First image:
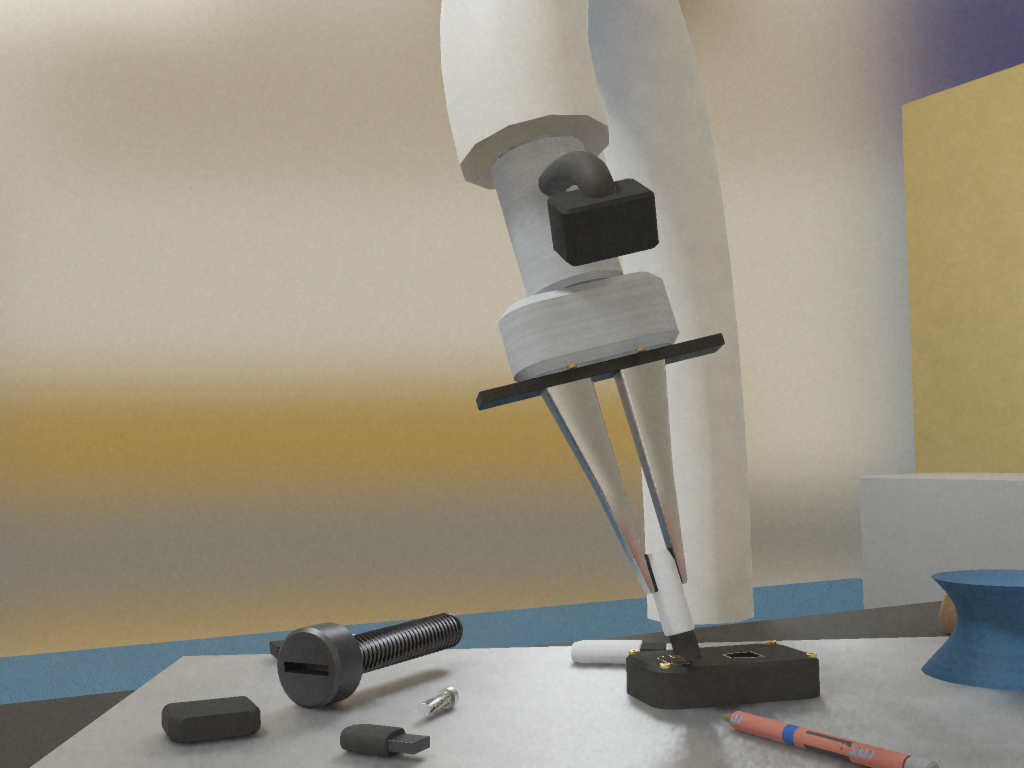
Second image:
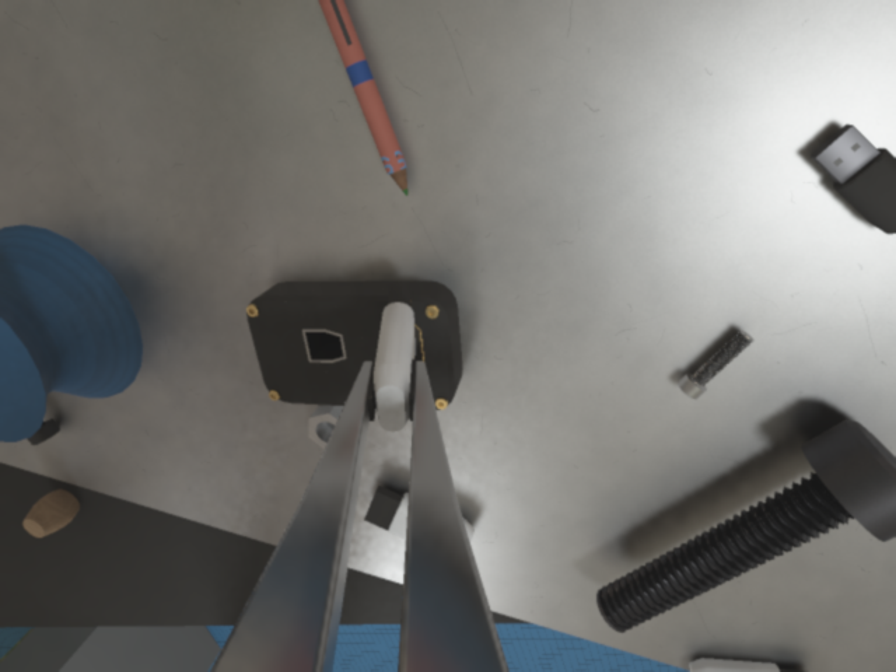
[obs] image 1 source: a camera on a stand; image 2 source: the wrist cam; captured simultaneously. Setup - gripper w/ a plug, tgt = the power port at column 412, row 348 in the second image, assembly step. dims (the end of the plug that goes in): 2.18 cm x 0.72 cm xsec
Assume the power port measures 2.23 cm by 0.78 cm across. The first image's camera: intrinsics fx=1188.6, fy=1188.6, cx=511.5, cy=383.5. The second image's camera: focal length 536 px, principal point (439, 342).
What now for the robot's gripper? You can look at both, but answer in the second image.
Tilt the plug's tail end 13° left and 11° up in the image, pivoting on its tip. Roll it 7° counterclockwise, as seen from its tail end. Move the plug 3.0 mm right and 16.8 mm down in the image. Then guide it straight in.
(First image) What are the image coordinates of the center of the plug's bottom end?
(688, 661)
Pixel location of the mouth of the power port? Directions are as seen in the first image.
(671, 660)
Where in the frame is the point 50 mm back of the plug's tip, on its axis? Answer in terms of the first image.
(656, 555)
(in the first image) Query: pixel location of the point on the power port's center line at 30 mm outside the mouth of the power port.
(669, 596)
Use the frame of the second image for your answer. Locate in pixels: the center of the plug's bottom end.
(401, 310)
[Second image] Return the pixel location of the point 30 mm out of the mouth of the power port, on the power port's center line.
(388, 388)
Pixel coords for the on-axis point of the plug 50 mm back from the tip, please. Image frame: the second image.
(391, 405)
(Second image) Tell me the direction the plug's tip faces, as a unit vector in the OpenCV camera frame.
[0.00, -0.61, 0.79]
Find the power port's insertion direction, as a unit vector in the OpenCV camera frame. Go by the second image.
[0.23, -0.44, 0.87]
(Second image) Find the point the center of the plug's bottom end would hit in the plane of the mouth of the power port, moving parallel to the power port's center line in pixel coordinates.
(403, 307)
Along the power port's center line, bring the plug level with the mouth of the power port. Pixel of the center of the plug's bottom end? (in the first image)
(688, 666)
